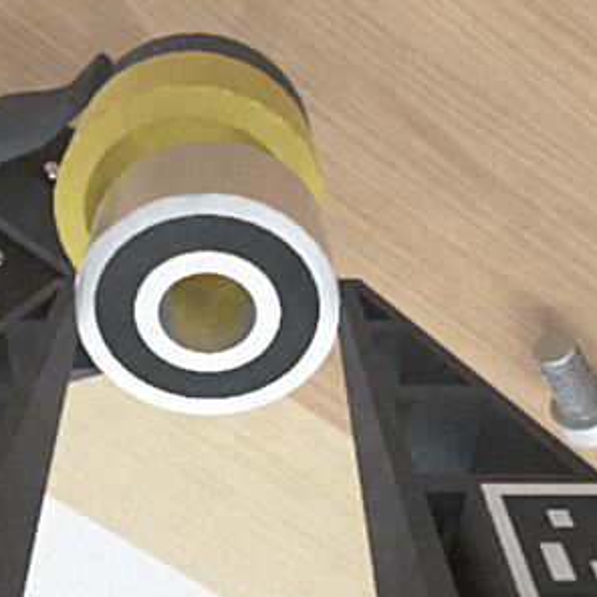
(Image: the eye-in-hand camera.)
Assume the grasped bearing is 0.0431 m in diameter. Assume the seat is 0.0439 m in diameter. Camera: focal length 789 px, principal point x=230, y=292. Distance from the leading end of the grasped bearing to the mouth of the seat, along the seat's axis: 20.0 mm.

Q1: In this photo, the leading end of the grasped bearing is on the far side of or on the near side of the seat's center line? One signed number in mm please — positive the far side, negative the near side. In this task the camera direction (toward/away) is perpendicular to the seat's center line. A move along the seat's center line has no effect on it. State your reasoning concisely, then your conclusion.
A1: Leading end at x=210, y=250, seat at x=190, y=217
Gap along the axis ≈ 20.0 mm
Pushed straight in, it lands at x=212, y=200
Its miss has a component of 18.4 px to the near side
Scale that way ≈ 4.34 px/mm
Offset = 18.4 / 4.34 = 4.2 mm
Answer: -4.2
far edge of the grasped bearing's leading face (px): x=203, y=344
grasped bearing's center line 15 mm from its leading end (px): x=208, y=295
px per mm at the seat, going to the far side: 4.3
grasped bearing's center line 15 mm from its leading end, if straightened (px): x=208, y=295
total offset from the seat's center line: 6.0 mm
